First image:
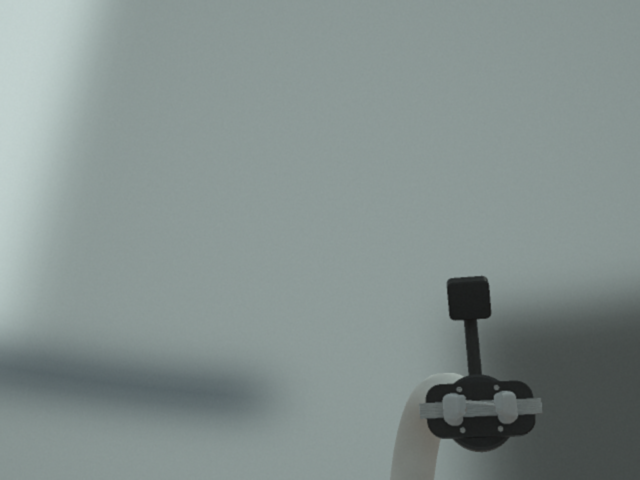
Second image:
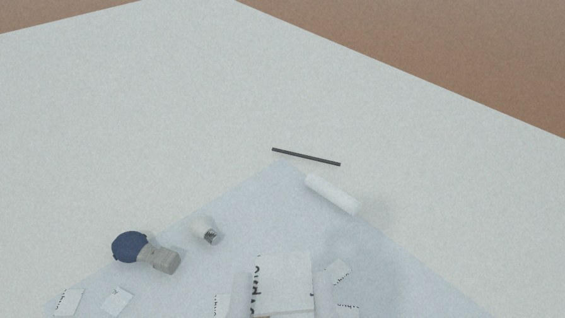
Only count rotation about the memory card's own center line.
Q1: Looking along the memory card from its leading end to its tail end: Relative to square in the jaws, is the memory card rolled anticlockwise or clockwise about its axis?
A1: Clockwise
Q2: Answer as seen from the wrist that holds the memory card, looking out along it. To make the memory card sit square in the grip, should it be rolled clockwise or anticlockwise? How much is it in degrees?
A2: Clockwise, 8 degrees
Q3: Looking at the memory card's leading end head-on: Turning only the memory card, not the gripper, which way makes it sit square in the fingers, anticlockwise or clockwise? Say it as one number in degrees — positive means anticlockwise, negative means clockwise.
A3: 8
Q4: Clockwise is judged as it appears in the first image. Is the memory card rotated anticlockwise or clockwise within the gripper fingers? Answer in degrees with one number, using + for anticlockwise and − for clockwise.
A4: -8
